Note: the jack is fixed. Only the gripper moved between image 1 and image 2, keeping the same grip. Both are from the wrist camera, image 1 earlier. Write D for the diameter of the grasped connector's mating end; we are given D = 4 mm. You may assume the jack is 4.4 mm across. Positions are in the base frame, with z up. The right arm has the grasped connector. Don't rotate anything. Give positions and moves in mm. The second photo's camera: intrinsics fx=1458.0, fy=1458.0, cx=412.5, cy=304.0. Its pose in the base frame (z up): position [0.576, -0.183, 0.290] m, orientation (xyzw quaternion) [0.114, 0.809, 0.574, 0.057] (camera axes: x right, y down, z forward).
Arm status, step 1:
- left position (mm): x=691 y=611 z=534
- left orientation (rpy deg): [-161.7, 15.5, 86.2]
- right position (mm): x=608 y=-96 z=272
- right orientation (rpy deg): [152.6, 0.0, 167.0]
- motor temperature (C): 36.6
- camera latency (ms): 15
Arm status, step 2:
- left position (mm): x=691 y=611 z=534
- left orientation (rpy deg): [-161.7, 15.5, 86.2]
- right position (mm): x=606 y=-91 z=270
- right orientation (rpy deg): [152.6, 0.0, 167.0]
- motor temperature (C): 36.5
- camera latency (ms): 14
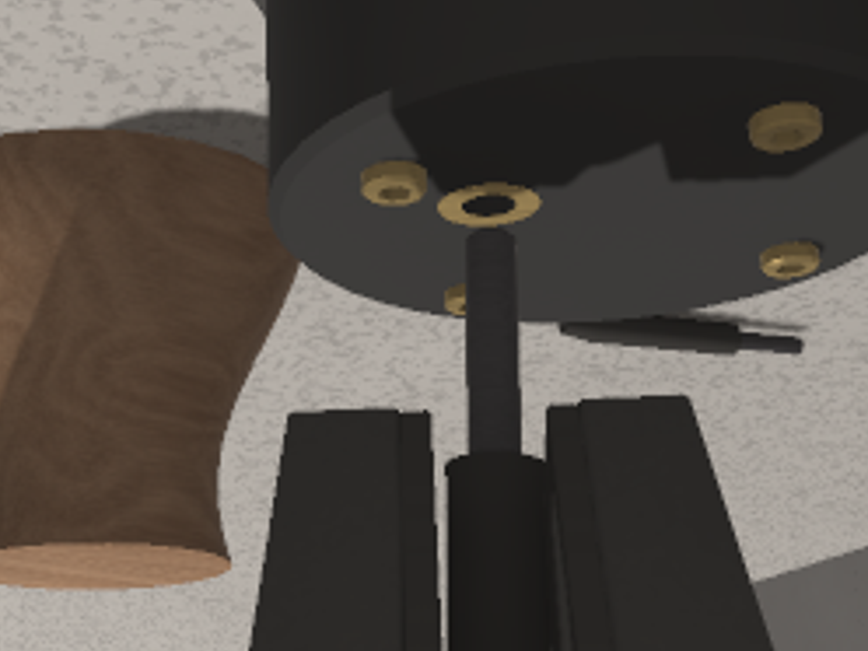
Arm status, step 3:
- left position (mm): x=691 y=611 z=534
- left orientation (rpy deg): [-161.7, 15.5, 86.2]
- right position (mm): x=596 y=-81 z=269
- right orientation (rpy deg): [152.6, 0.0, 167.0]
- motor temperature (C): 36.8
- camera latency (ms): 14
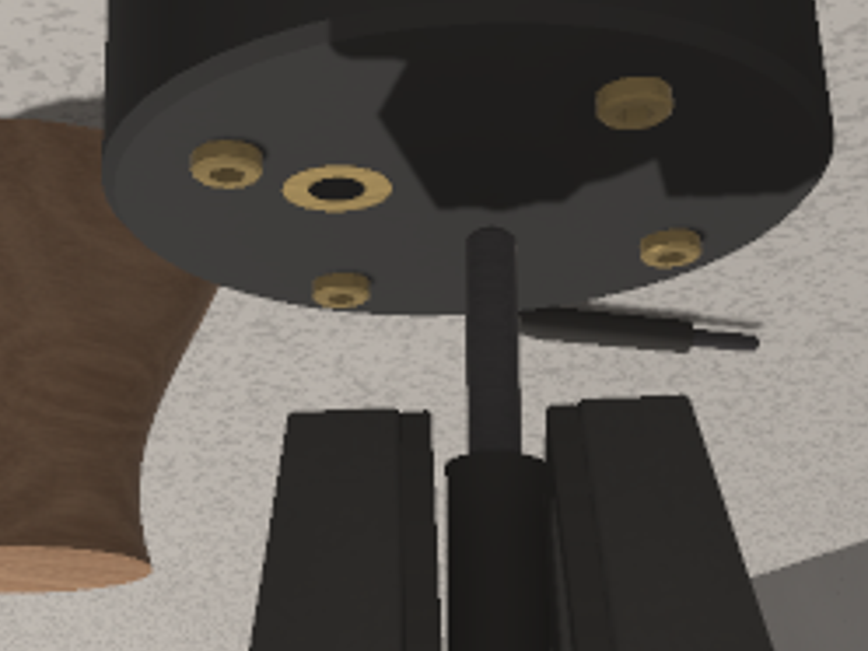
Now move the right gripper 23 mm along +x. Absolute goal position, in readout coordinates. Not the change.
x=619 y=-81 z=269

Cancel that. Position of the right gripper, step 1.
x=608 y=-96 z=272
